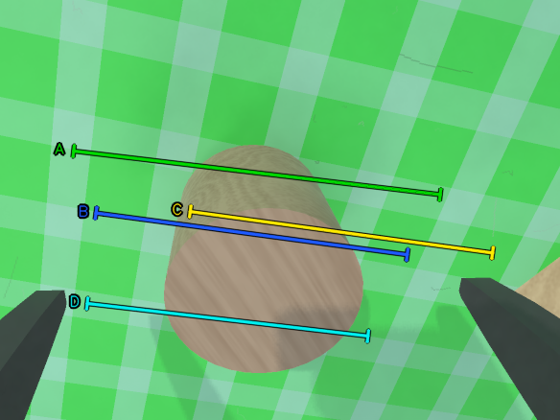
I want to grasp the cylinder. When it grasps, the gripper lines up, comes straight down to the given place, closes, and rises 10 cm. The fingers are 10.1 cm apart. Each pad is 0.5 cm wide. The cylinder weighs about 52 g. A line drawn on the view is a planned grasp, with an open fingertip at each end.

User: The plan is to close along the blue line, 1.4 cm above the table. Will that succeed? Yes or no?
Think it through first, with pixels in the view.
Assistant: Open fingertips: (96, 212) and (407, 254)
Way in: clear.
The fingers overlap it by 3.2 cm from their tips.
Width at the pads: 4.9 cm
Once gripped, the pads press on it head-on.
Weight: about 52 g
Center of mass: (256, 247), 0.1 cm horizontally from the middle of where it's gripped
The pads can hold that.
Answer: Yes
